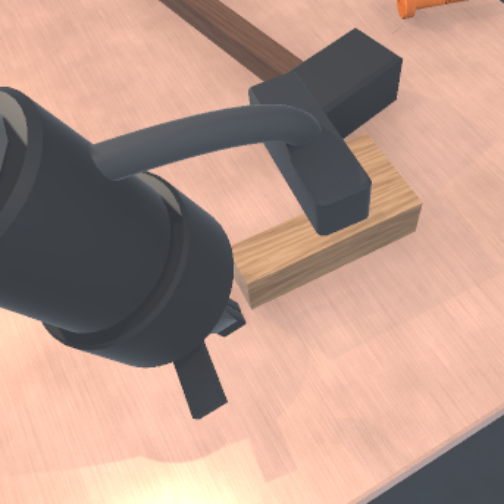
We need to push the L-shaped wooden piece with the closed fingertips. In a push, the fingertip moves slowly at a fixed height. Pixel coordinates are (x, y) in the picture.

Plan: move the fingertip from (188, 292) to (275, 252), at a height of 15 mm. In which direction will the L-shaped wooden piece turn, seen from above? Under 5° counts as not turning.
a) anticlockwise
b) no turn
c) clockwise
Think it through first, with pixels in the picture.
In the picture, it goes mostly right.
The center of mass is at (334, 223).
The push's line passes through the center of mass.
Pushing right, through the center of mass, slides it with almost no turn.
Answer: b
